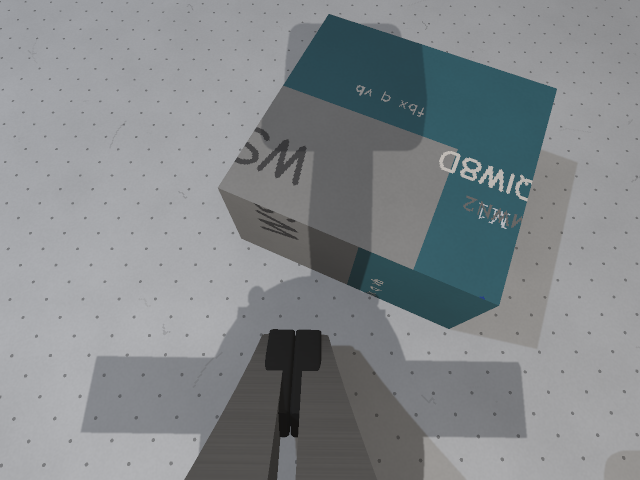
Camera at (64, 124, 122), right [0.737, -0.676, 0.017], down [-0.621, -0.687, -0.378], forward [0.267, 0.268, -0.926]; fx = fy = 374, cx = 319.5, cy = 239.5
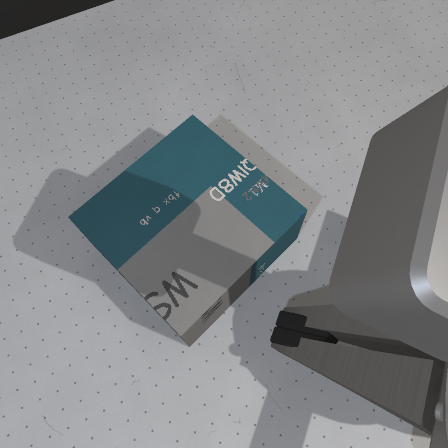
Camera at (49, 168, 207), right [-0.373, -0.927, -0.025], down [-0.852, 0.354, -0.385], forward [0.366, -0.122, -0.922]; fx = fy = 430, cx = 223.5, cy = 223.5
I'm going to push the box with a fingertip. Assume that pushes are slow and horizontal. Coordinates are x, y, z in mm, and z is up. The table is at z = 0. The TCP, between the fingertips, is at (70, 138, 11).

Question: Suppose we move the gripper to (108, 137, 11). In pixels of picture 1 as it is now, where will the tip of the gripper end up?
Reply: (386, 258)

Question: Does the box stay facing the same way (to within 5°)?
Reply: No
